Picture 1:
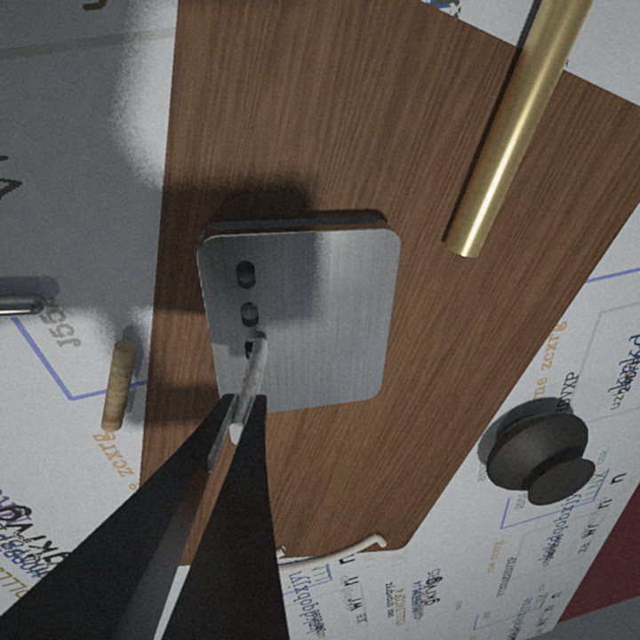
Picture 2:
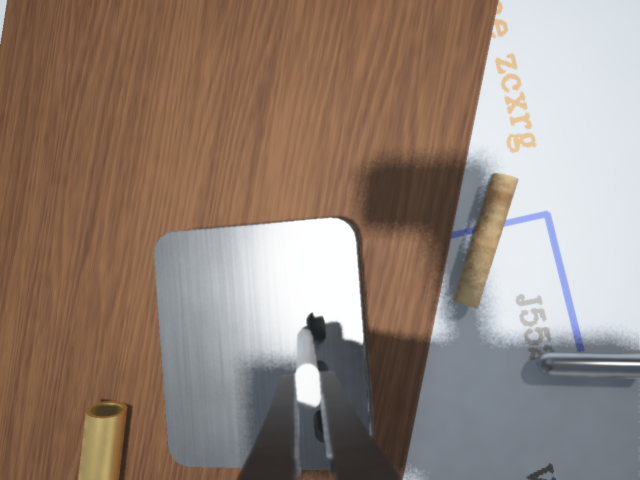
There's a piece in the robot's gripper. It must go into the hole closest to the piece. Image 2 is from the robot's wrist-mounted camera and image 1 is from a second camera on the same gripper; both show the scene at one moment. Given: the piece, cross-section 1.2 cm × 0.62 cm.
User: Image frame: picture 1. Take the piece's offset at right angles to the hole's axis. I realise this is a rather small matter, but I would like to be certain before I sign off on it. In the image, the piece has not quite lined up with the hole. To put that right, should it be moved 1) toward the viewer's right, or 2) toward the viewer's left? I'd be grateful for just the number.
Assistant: 2
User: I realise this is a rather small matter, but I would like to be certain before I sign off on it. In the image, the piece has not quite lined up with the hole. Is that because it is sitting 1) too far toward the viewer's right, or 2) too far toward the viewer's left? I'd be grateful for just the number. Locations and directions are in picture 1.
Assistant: 1
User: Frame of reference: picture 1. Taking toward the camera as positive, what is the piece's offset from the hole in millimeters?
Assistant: 4.9 mm
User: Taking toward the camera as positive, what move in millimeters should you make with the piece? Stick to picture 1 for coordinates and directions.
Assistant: -4.9 mm
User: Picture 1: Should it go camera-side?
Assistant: No.
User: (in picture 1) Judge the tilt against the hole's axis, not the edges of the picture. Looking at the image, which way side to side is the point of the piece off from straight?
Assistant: Right
